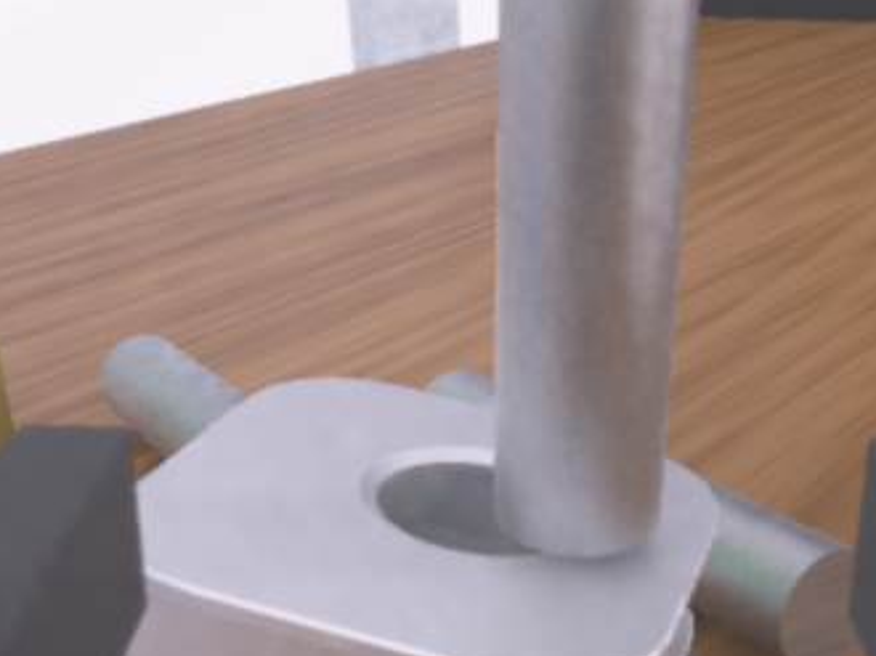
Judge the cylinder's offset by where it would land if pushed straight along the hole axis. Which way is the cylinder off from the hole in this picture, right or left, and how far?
Right, 10 mm
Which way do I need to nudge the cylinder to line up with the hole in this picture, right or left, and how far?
Left, 10 mm
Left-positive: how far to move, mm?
10 mm
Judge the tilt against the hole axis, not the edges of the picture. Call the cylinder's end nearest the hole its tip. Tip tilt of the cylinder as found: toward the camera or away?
As found, the tip is tilted 5° away from the camera.
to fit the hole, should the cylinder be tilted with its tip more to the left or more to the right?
left
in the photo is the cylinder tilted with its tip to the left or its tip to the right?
right
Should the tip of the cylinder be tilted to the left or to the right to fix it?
The tip should be tilted to the left.
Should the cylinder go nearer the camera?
No
